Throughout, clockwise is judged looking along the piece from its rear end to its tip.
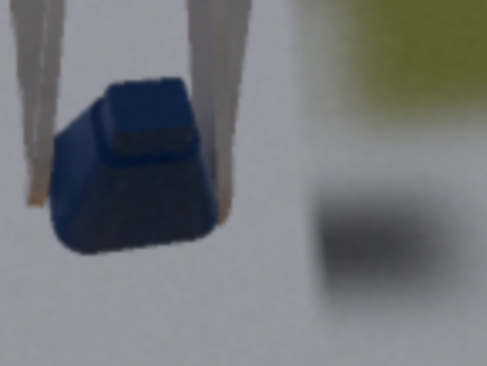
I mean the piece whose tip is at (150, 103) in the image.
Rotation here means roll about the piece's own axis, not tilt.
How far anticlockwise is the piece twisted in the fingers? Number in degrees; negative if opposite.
-11
